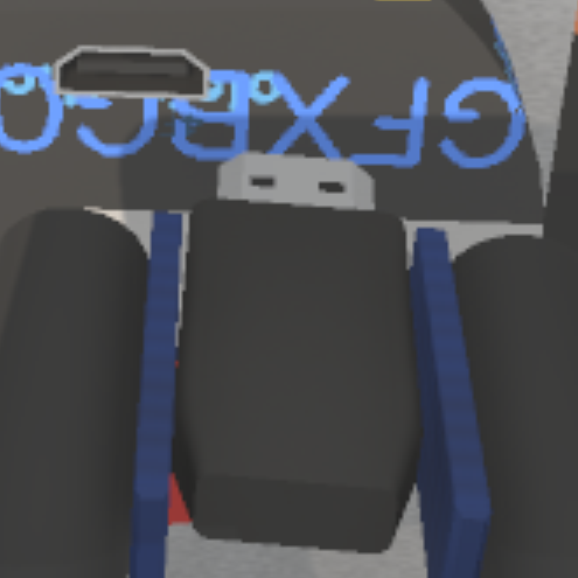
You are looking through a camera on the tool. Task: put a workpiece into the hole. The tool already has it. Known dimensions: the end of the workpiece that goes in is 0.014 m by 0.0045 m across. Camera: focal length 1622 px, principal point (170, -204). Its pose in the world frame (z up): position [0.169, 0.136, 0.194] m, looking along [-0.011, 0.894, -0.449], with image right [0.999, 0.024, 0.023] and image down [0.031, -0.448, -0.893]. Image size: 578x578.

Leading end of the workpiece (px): (295, 174)
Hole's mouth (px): (131, 72)
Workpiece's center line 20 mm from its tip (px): (294, 332)
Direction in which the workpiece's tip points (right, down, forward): [0.07, -0.43, 0.90]
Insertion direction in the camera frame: [0.02, -0.45, 0.89]
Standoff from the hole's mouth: 15 mm
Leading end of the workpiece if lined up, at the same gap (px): (124, 170)
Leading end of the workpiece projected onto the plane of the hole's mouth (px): (288, 76)

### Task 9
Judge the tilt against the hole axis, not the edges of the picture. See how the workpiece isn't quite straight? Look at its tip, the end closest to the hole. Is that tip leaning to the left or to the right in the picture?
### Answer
Right

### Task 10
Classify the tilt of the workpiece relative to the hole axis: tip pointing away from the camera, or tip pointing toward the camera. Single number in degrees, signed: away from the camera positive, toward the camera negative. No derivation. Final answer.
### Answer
+1.2

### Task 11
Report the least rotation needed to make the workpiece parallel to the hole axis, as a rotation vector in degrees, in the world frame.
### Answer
[1, 0, 3]

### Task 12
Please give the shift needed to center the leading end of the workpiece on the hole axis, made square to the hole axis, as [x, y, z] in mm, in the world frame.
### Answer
[-15.7, 0.0, -0.2]

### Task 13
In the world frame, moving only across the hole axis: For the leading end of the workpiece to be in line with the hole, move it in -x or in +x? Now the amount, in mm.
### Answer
-x, 16 mm
